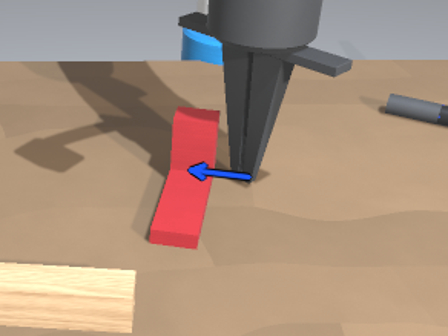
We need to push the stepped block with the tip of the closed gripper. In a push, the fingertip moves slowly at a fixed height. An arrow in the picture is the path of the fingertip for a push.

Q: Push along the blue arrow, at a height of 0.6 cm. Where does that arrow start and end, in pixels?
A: From [248, 177] to [191, 170]

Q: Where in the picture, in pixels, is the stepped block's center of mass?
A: [189, 172]

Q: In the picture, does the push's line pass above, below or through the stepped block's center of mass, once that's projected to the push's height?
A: Above it

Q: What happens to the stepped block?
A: It slides, and turns counterclockwise by about 35° (seen from above).
